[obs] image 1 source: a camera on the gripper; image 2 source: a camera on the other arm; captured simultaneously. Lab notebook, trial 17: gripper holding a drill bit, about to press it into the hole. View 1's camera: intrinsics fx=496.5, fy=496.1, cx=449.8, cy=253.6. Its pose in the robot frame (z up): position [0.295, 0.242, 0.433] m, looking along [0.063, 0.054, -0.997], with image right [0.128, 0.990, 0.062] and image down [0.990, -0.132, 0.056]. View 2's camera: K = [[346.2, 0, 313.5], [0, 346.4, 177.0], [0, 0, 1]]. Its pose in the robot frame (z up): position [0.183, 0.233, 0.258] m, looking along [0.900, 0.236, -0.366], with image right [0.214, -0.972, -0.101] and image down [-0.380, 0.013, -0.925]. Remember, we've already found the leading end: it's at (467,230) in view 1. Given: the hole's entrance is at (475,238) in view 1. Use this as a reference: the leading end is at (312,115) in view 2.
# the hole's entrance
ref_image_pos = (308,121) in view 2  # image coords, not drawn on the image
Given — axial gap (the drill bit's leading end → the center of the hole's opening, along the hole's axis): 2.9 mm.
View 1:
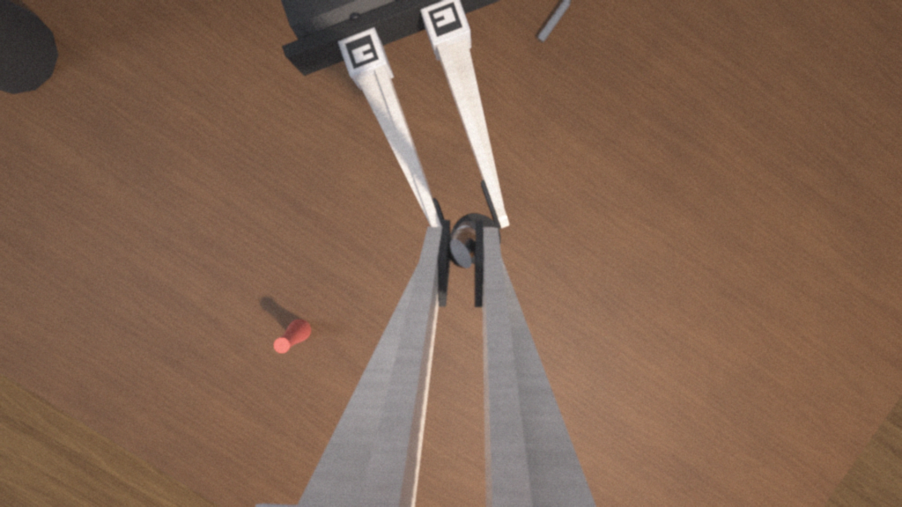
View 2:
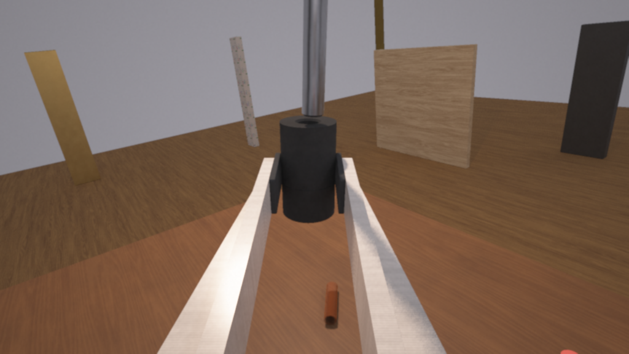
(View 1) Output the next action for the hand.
Shift the drill bit 3 mm to the right and 4 mm toward the bottom of the picture. Then slide it straight in.
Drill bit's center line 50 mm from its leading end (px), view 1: (464,240)
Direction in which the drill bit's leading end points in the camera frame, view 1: [0.05, -0.11, 0.99]
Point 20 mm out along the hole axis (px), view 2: (307,63)
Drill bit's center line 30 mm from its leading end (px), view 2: (315,21)
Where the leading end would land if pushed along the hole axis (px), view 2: (312,123)
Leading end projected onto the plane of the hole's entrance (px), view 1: (467,229)
